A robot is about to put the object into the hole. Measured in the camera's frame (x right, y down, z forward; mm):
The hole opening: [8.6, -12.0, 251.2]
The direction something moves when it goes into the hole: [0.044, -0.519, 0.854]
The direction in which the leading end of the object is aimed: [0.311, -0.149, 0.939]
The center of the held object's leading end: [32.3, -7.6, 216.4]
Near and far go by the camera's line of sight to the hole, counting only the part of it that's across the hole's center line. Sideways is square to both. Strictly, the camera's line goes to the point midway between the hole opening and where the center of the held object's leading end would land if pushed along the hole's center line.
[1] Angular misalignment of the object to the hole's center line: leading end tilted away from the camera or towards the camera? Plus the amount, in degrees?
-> Away, 23.4 deg
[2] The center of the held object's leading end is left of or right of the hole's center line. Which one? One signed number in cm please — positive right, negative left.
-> 2.65
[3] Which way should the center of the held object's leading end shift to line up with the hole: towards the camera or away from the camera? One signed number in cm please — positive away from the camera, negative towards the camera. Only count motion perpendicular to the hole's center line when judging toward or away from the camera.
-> 1.17
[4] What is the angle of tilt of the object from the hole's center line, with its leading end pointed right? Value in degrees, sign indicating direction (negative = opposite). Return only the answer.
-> 13.5
